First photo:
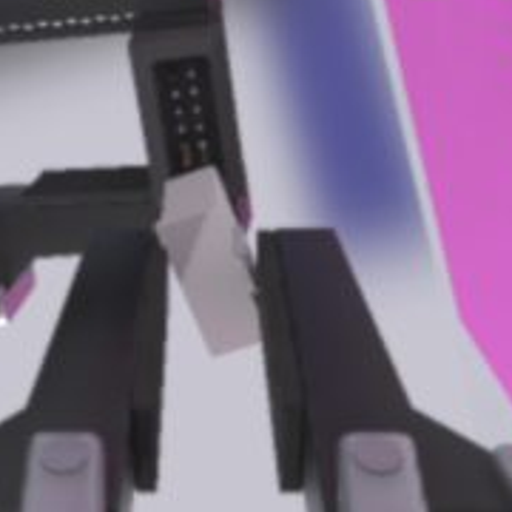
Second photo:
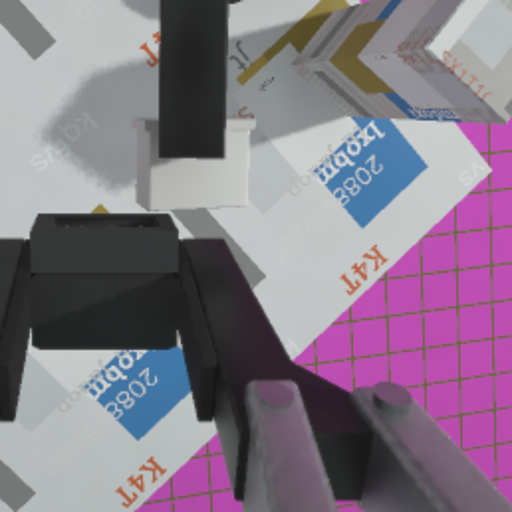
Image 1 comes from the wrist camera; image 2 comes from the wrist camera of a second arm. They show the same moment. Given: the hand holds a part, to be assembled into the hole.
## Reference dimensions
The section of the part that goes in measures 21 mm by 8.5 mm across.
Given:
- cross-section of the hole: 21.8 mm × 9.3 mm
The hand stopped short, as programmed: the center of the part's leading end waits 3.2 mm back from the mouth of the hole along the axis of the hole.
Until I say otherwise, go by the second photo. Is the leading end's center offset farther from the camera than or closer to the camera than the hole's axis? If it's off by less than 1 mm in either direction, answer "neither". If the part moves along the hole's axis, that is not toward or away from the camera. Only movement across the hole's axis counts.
farther
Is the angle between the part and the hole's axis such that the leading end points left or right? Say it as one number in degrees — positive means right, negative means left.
0
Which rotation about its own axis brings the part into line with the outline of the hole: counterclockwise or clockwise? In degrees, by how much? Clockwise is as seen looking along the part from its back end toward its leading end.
12 deg clockwise
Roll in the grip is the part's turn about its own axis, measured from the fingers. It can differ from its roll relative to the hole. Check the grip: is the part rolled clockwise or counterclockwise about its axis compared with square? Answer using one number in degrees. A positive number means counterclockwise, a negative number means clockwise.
20
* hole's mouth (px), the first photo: (189, 122)
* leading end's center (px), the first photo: (211, 229)
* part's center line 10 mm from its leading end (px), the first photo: (212, 259)
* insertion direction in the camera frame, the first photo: [0.02, -0.30, 0.95]
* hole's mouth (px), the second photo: (104, 221)
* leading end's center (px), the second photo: (191, 205)
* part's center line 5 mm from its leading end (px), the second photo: (191, 180)
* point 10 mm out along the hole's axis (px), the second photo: (104, 172)
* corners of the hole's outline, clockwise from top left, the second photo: (51, 216), (156, 216), (160, 227), (47, 227)
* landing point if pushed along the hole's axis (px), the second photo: (190, 220)
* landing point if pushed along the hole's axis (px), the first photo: (211, 220)
